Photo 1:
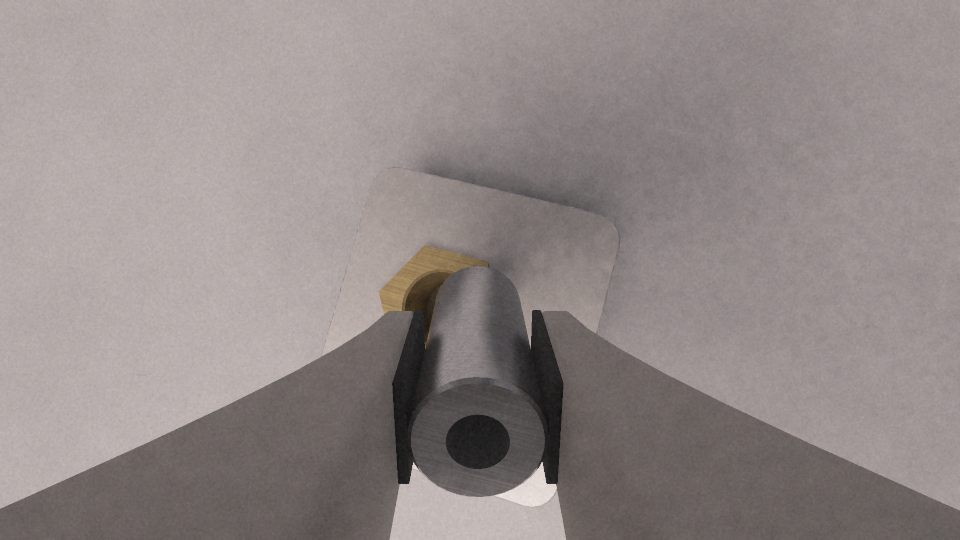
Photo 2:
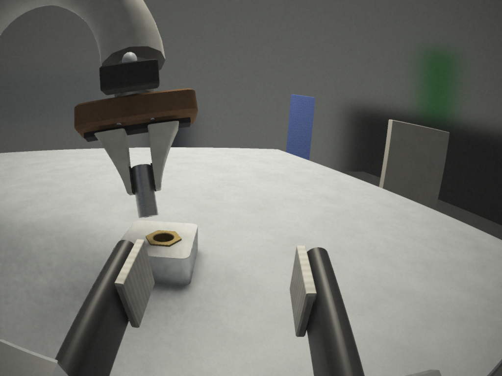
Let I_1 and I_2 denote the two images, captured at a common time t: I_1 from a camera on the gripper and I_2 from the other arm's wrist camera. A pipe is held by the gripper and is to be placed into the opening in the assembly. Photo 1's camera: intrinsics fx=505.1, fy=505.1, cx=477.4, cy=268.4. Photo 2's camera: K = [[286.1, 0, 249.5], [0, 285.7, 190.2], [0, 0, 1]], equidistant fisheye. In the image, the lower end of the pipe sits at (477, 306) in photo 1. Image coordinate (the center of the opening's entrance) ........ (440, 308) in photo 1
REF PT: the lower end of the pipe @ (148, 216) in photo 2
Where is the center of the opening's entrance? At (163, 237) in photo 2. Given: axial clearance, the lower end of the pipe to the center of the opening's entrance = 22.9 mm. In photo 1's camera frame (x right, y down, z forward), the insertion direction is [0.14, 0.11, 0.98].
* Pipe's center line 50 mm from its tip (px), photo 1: (477, 439)
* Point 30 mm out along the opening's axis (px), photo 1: (412, 304)
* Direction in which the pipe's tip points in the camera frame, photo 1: [0.00, -0.31, 0.95]
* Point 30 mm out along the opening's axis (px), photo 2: (162, 209)
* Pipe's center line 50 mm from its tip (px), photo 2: (141, 167)
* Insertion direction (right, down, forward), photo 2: [-0.07, 0.96, 0.27]
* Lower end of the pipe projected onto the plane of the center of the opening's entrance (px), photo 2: (149, 237)
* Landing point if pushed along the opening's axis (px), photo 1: (489, 309)
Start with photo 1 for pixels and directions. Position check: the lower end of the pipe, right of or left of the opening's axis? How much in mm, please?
Right, 14.0 mm
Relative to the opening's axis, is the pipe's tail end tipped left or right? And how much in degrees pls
Right, 7.3 degrees
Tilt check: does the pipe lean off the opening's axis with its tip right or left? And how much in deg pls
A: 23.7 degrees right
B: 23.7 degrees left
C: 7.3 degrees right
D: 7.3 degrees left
D
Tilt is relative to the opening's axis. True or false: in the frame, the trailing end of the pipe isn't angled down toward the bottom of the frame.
False
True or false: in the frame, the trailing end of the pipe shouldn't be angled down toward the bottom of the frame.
True
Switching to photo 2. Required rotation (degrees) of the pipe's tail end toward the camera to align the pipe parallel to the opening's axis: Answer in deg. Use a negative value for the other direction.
24.2
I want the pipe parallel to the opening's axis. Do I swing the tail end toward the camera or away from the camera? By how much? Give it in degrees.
Toward, 24.2 degrees
